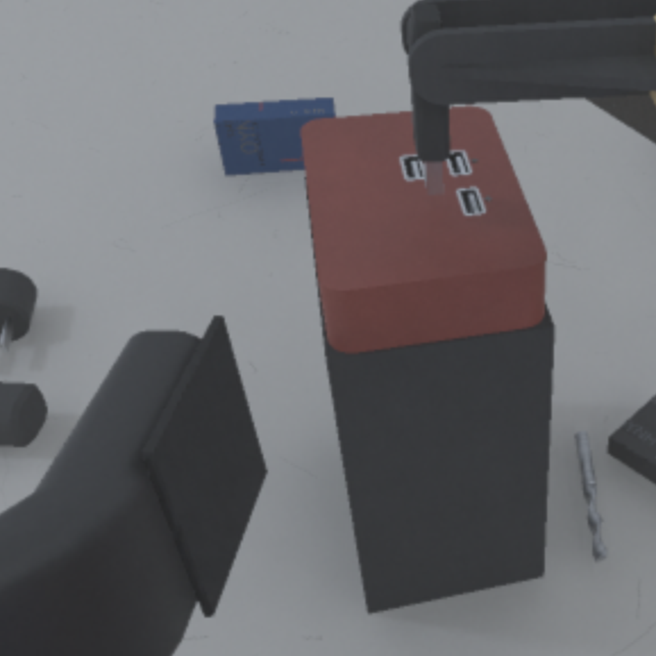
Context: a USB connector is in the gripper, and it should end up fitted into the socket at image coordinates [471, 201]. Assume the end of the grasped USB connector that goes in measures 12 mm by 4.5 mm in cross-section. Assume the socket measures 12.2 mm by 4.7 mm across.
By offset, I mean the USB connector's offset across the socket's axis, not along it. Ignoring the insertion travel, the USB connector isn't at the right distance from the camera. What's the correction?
Move it farther from the camera.
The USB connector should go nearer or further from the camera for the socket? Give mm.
Further, 2 mm.
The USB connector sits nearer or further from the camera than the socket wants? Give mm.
Nearer, 2 mm.
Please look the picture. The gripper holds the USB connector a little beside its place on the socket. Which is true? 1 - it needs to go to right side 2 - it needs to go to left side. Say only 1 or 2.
1
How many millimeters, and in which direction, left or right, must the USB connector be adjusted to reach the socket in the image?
11 mm, right
